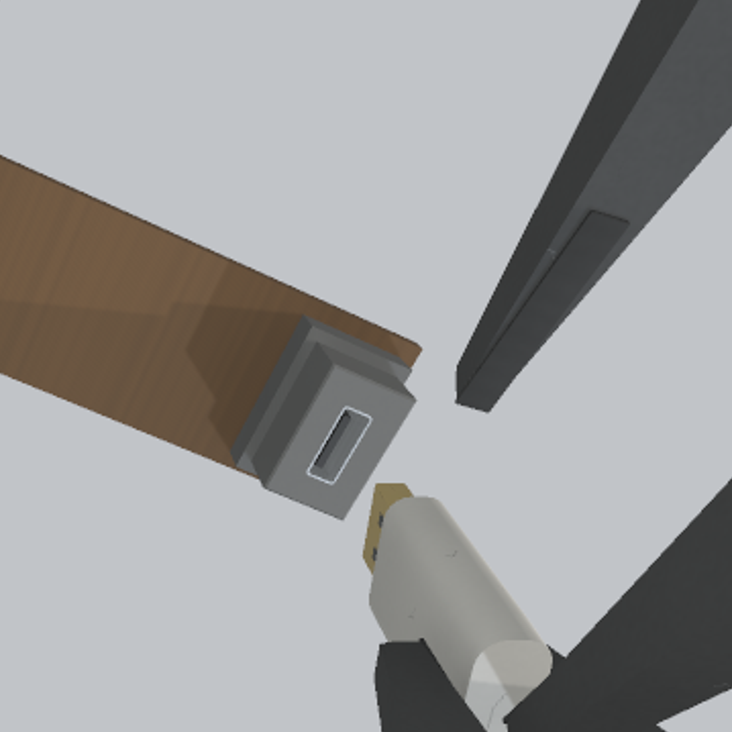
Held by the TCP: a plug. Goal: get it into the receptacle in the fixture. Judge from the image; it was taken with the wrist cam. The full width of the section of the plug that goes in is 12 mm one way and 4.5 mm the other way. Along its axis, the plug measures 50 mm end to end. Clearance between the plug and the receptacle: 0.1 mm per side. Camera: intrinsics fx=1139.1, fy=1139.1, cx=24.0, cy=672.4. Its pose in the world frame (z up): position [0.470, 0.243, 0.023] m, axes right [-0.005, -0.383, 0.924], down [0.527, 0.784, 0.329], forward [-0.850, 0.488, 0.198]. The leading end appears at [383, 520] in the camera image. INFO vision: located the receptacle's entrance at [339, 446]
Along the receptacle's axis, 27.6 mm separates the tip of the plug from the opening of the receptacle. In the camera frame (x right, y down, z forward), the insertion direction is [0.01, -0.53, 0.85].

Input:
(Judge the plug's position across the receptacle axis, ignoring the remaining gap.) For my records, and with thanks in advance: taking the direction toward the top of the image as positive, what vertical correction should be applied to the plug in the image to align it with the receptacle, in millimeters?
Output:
+1.2 mm

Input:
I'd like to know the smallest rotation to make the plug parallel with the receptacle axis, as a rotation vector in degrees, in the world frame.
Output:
[0, 0, 0]

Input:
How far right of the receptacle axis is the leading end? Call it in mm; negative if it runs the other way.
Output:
0.4

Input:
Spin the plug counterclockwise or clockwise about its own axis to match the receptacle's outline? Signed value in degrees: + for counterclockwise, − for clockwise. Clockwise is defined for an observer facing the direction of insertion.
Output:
-22

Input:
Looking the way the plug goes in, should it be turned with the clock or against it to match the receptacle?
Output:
With it

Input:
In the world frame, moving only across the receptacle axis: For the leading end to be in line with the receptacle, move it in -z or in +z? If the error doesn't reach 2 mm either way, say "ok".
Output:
ok

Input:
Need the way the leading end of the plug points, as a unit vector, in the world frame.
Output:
[-1.00, -0.01, 0.00]

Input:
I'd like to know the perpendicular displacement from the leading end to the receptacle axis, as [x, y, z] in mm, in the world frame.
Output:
[0.0, -1.0, -0.8]
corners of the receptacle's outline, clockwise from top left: [345, 407], [370, 418], [332, 482], [308, 472]
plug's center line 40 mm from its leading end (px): [471, 664]
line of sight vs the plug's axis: 30°
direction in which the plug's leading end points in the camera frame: [0.01, -0.53, 0.85]
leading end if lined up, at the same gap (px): [382, 513]
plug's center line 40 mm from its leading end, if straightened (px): [472, 661]
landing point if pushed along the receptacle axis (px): [340, 452]
